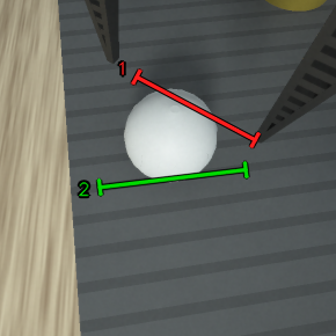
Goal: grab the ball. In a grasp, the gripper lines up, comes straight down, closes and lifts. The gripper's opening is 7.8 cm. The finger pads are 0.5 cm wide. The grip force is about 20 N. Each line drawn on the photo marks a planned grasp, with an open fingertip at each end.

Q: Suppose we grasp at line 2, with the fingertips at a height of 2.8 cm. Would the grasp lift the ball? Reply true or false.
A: false
